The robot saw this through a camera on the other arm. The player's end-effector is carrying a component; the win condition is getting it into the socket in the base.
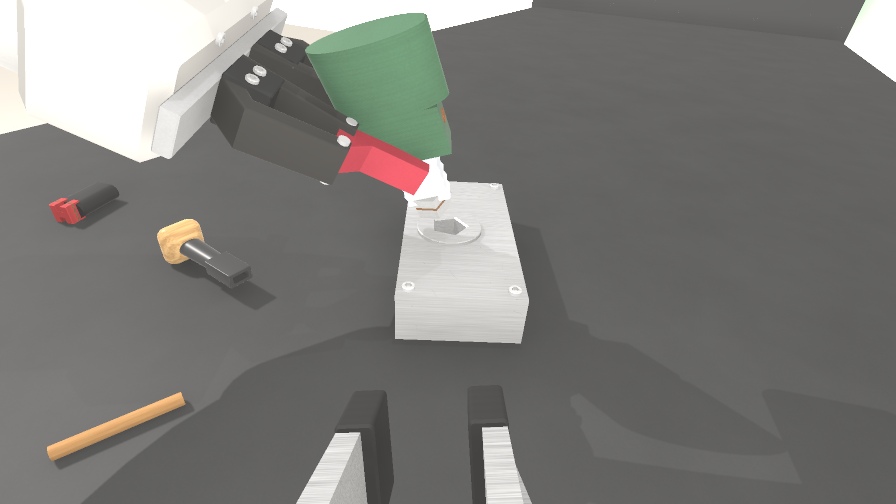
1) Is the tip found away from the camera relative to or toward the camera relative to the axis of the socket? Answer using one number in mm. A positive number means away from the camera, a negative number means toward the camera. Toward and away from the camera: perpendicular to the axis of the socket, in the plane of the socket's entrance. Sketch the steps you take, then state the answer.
Tip at (434, 207), socket at (449, 225)
Gap along the axis ≈ 15.0 mm
Pushed straight in, it lands at (433, 233)
Its miss has a component of 9.0 px toward the camera
Scale that way ≈ 0.98 px/mm
Offset = 9.0 / 0.98 = 9.2 mm
So: -9.2

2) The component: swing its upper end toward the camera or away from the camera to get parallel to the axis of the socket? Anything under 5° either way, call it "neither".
Away
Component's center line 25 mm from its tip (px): (419, 170)
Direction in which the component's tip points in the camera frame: [0.25, 0.61, 0.75]
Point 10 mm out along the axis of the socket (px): (450, 208)
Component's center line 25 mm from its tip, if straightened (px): (436, 160)
